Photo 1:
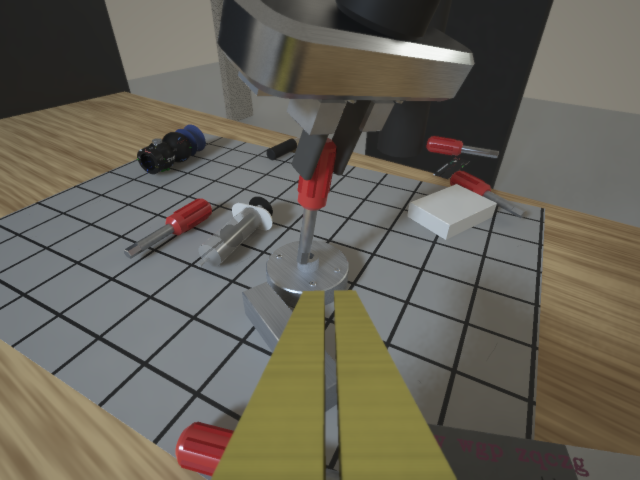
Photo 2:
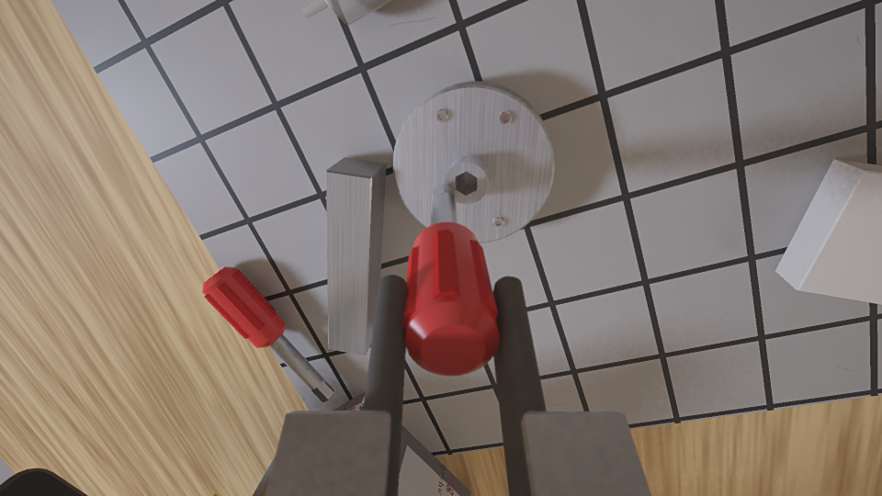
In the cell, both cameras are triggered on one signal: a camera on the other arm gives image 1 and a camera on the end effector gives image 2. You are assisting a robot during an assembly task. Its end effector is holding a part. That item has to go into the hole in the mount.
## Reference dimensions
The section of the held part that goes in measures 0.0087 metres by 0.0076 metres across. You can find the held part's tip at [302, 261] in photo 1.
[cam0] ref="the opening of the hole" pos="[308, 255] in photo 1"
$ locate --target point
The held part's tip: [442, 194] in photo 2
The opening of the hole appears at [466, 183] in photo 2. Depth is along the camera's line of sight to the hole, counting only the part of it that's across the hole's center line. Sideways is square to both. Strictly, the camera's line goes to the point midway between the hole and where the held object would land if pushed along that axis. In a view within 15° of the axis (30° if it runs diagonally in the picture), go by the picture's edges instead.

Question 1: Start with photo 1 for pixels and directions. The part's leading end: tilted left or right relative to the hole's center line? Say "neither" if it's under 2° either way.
Left

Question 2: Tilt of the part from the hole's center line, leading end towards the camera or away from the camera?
Towards

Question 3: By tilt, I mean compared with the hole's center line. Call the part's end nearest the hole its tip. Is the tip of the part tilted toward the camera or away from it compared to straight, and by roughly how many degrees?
Toward the camera, 5°

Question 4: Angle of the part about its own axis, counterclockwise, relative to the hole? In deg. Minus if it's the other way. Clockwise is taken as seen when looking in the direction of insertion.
0

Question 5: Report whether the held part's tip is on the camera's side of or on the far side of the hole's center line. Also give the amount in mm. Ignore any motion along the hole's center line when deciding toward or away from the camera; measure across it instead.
Camera's side, 8 mm

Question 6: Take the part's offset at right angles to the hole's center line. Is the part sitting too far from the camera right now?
No

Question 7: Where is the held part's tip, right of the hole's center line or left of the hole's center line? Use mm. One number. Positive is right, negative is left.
-4

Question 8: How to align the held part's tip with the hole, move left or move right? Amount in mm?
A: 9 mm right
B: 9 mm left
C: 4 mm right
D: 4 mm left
C

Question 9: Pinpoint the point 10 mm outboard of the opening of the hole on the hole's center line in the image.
[307, 244]

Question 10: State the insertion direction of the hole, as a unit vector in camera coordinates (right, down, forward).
[-0.01, 0.81, 0.59]

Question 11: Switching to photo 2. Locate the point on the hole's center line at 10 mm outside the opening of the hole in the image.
[463, 192]

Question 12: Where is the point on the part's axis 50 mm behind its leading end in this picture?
[447, 260]

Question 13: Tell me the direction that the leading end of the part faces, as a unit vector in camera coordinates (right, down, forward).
[-0.02, -0.45, 0.89]

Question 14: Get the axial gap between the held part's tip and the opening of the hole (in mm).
1 mm

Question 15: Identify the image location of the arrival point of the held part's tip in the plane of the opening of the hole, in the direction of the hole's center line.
[443, 193]

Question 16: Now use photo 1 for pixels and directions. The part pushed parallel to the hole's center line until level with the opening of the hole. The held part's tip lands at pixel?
[302, 263]

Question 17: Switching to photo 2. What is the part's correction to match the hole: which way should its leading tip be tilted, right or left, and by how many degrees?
Right, 10 degrees

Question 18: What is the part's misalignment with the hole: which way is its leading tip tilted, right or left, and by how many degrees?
Left, 10 degrees
